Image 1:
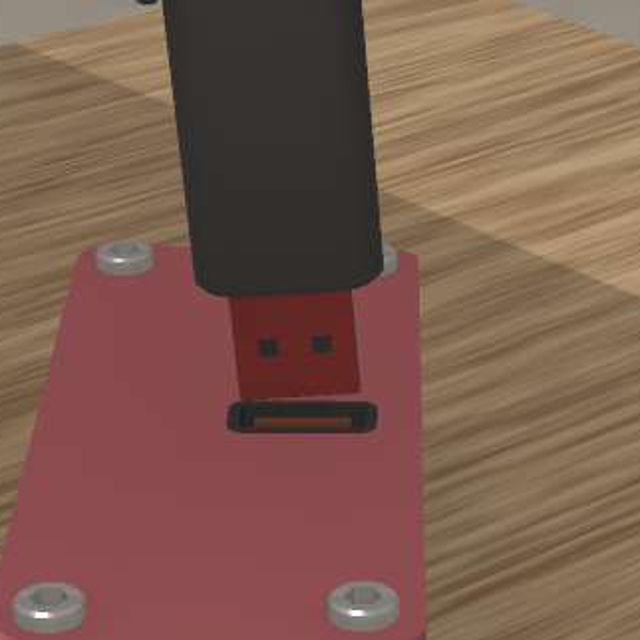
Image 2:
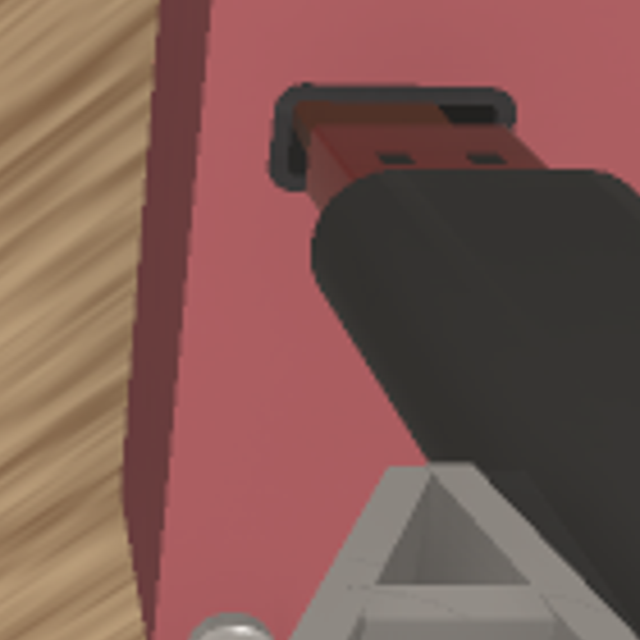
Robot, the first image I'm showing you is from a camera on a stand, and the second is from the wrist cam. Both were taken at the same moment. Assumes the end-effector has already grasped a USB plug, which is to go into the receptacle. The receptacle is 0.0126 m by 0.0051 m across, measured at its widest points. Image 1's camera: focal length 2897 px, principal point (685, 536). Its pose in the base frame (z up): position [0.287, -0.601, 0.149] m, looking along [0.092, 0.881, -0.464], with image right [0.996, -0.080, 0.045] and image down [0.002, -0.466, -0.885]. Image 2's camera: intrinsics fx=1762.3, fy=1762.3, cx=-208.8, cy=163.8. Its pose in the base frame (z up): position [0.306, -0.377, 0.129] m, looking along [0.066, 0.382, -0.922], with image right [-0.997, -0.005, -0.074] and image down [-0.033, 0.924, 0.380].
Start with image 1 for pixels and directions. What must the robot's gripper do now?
Tilt the USB plug's tail end 4 degrees to the right, pivoting on its leading end. Then guide it straight in.

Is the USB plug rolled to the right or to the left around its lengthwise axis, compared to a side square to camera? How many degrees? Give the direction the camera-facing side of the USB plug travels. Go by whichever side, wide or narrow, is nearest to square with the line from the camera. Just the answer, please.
4 degrees left
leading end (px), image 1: (301, 388)
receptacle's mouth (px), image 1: (302, 417)
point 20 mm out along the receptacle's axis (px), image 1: (299, 231)
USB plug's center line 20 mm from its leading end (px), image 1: (282, 201)
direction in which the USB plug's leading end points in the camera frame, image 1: [0.03, 0.88, 0.47]
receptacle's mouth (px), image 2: (390, 140)
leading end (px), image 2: (404, 158)
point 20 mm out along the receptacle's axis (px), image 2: (481, 279)
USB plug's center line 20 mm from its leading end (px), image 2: (530, 305)
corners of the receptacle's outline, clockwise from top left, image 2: (294, 100), (498, 105), (486, 180), (285, 174)
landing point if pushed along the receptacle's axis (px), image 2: (392, 139)
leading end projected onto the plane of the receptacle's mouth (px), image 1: (301, 417)
